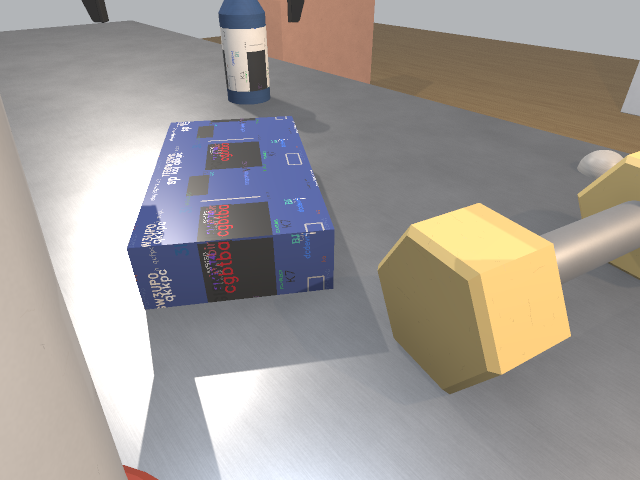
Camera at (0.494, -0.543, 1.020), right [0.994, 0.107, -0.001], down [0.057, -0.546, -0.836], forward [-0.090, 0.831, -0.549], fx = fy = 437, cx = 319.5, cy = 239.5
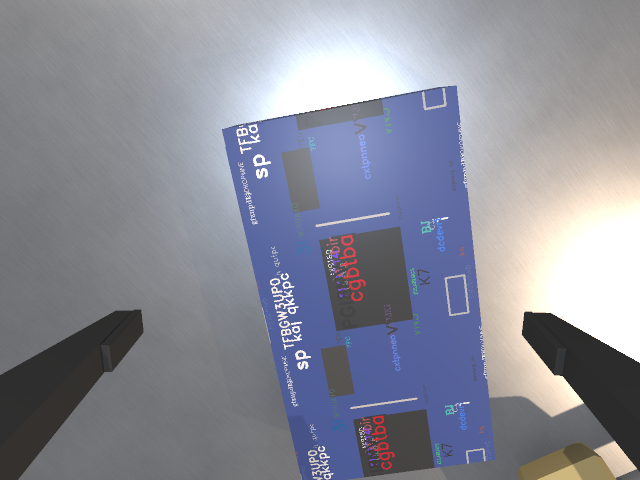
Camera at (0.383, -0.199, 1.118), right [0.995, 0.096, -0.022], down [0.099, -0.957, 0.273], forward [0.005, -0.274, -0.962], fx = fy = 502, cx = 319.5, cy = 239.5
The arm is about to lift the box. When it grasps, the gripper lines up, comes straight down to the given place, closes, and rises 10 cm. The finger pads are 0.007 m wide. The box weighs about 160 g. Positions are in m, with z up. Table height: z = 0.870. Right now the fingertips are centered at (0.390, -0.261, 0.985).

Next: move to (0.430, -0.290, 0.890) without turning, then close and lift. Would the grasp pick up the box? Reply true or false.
false

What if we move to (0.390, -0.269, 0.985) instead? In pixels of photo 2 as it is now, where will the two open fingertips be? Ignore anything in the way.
(143, 345) and (516, 348)
